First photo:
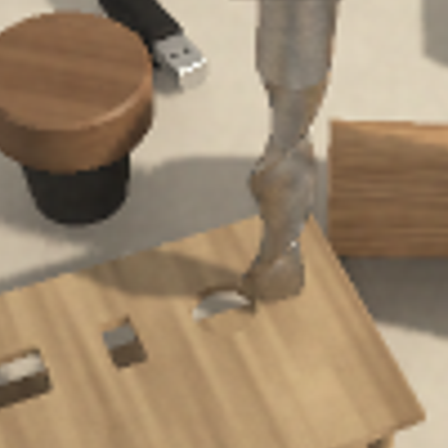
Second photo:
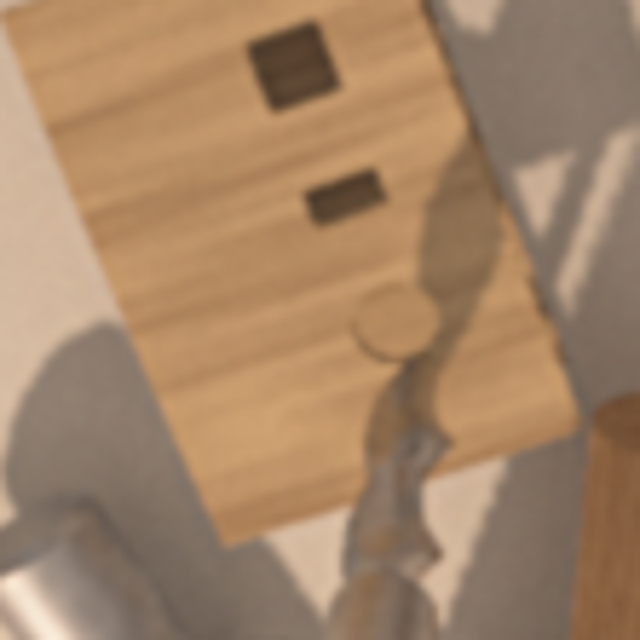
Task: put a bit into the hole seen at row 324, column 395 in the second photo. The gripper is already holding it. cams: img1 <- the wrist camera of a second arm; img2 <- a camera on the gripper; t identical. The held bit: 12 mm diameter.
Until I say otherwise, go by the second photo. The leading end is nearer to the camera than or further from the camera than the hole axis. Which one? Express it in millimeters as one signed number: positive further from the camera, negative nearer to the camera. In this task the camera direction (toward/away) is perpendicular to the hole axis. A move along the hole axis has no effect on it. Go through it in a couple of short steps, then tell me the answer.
The second photo: leading end at (416, 390), hole at (395, 324)
The first photo: leading end at (271, 286), hole at (224, 309)
Let g be the gap along the axis, d the offset away from the second photo's camera, and s the offset to the right in the second photo
s ≈ 3.0 mm
In the second photo it looks 9.3 mm out along the axis: 0.34 g + 0.94 d - 0.02 s = 9.3
In the first photo it looks 3.9 mm out along the axis: 0.61 g - 0.01 d + 0.8 s = 3.9
Solving: g = 2.6 mm, d = 9.0 mm
So: 9.0

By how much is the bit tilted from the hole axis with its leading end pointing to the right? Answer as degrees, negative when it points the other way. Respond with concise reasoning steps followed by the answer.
Leading end at (416, 390)
50 mm back along its center line: (391, 564)
If it were straight, that would be at (418, 549)
The difference has a component of 27.3 px to the left
At about 8.86 px/mm, that's 27.3 / 8.86 = 3.1 mm
Its back end leans asin(3.1 / 50) = 4° that way, so its leading end points to the right
So: 4

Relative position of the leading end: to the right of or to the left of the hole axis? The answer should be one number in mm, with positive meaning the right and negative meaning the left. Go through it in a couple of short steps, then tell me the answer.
Leading end at (416, 390), hole at (395, 324)
Gap along the axis ≈ 2.8 mm
Pushed straight in, it lands at (416, 383)
Its miss has a component of 21.2 px to the right
Scale that way ≈ 7.16 px/mm
Offset = 21.2 / 7.16 = 3.0 mm
So: 3.0

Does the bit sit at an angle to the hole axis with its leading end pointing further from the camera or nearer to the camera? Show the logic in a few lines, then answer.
If it were straight, the bit would be seen about 22° from end-on
It's seen about 24° from end-on
Its back end leans 24 - 22 = 2° further from the camera, so its leading end points nearer to the camera
So: Nearer
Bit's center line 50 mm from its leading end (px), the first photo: (288, 110)
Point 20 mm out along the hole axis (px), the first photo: (222, 240)
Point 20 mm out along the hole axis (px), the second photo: (394, 375)
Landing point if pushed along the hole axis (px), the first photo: (271, 295)

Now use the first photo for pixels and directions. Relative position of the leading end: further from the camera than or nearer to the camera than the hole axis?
Further

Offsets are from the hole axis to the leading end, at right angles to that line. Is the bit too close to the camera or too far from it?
Too far
